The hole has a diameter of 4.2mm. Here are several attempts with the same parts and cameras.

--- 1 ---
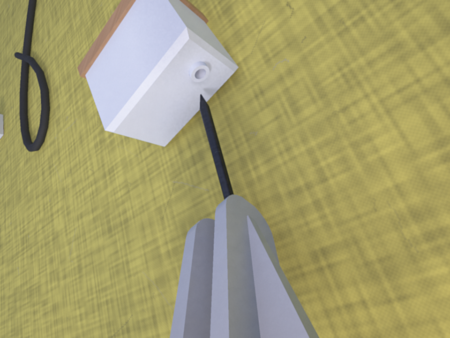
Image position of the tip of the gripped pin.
(200, 94)
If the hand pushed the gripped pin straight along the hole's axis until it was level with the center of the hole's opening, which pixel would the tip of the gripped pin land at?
(199, 92)
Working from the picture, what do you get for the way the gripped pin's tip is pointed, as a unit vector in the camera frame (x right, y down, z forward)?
[-0.26, -0.94, 0.24]

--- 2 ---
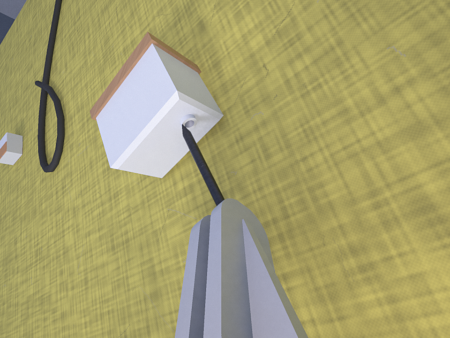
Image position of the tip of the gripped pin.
(182, 124)
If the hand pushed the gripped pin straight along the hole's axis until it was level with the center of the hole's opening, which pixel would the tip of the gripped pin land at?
(182, 124)
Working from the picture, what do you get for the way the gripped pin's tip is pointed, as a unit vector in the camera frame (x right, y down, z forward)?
[-0.41, -0.77, 0.49]

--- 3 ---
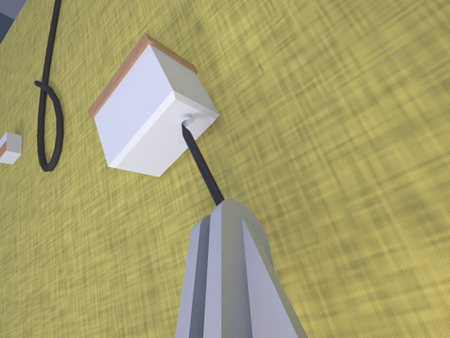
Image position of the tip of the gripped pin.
(182, 124)
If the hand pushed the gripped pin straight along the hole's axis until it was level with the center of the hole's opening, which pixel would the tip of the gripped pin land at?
(180, 121)
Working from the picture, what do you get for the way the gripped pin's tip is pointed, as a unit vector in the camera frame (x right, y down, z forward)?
[-0.41, -0.77, 0.49]

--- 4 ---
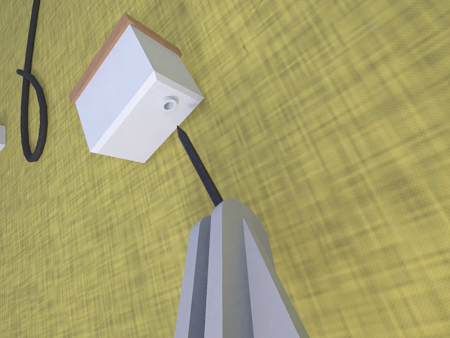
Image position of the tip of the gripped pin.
(177, 125)
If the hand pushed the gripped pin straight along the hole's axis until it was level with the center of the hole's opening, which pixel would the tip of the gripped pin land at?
(169, 111)
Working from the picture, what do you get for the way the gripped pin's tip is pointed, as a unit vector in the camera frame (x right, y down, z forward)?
[-0.45, -0.76, 0.47]
